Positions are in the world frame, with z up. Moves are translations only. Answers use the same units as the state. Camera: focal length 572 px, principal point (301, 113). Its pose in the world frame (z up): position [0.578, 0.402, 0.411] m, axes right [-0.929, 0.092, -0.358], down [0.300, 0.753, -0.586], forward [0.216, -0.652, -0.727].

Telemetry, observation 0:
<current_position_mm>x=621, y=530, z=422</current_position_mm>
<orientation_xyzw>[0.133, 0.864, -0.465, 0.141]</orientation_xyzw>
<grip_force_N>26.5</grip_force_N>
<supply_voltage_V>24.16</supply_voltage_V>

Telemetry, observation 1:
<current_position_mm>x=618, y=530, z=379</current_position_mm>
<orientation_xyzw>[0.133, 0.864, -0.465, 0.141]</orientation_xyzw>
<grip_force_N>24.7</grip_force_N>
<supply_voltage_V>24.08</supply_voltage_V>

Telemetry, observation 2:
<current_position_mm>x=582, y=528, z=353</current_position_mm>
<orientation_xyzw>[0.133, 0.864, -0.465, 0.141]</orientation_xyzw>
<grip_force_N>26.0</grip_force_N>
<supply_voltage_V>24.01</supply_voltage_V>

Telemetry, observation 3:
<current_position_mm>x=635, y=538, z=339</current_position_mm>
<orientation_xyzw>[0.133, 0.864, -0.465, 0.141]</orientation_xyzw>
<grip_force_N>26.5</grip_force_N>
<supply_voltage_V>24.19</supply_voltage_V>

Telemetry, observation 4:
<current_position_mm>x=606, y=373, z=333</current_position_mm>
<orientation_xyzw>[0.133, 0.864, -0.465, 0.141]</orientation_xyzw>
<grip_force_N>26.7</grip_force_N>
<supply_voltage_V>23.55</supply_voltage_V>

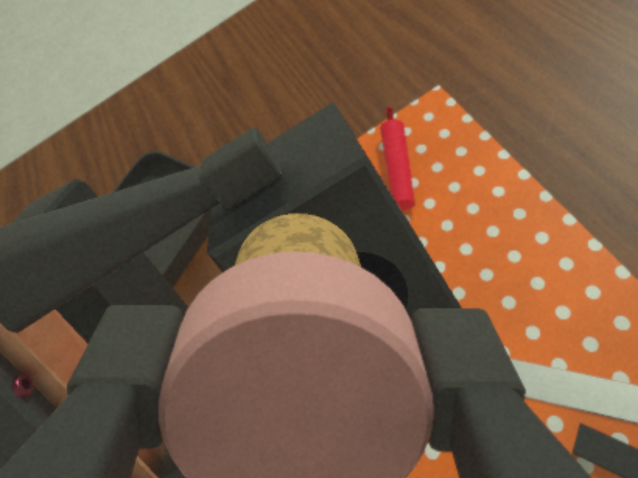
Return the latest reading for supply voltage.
23.55 V

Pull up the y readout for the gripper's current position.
373 mm

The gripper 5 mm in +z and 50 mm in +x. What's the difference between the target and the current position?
x=50, y=0, z=5
